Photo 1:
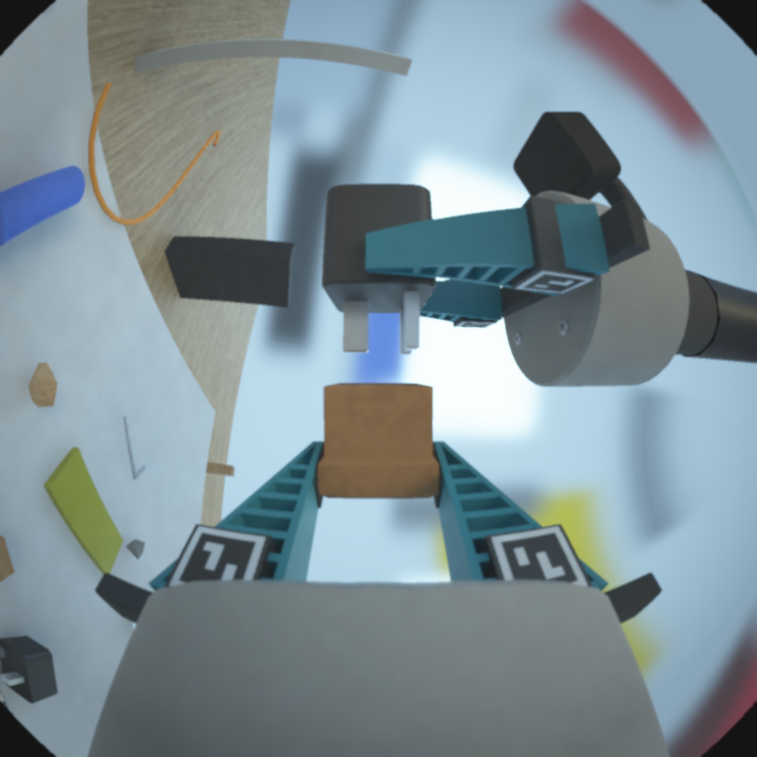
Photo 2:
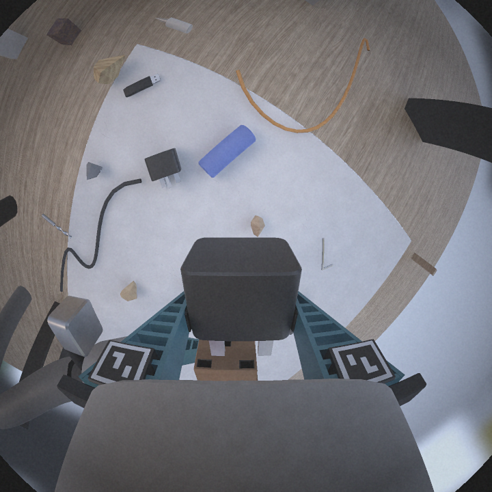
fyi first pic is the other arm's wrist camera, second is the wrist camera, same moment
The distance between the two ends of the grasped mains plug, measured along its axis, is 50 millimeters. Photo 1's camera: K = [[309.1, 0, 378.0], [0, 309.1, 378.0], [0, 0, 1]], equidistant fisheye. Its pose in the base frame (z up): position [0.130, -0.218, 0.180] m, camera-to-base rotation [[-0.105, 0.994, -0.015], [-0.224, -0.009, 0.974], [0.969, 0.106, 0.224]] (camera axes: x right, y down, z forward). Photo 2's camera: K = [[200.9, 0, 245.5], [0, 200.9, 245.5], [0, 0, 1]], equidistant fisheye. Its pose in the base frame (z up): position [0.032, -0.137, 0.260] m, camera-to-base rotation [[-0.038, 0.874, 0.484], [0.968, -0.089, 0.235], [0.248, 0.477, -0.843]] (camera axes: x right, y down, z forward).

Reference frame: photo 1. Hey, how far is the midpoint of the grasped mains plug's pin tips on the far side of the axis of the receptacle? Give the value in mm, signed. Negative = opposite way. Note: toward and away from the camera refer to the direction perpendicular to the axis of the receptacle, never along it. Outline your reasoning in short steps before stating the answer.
Photo 1: tip at (379, 352), receptacle at (378, 383)
Photo 2: tip at (241, 339), receptacle at (226, 350)
Let g be the gap along the axis, d the offset away from photo 1's camera, and s the offset to the right in photo 1
s ≈ 0.2 mm
In photo 1 it looks 10.2 mm out along the axis: 1.0 g + 0.03 d = 10.2
In photo 2 it looks 8.2 mm across the axis (right is positive): 0.99 d - 0.11 s = 8.2
Solving: g = 10.0 mm, d = 8.3 mm
=> +8.3

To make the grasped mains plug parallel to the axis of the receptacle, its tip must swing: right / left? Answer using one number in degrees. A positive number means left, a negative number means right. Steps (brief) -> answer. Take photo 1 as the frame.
Tip at (379, 352)
30 mm back along its center line: (379, 264)
If it were straight, that would be at (379, 264)
The difference has a component of 0.2 px right
At about 2.97 px/mm, that's 0.2 / 2.97 = 0.1 mm
Its rear end leans asin(0.1 / 30) = 0° that way
=> 0

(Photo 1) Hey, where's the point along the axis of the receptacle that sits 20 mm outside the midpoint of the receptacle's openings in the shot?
(378, 316)

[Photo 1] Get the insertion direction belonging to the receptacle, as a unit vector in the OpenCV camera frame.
[0.00, 1.00, 0.01]

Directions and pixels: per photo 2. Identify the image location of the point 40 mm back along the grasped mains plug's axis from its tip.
(241, 273)

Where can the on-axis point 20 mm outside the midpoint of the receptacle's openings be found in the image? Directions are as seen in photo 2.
(224, 325)

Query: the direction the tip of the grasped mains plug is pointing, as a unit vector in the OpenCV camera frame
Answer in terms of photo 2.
[-0.01, 0.92, 0.39]

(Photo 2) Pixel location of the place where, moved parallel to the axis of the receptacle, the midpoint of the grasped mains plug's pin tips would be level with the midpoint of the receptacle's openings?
(241, 350)

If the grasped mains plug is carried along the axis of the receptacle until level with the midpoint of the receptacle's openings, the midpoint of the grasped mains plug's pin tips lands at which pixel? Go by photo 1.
(379, 383)
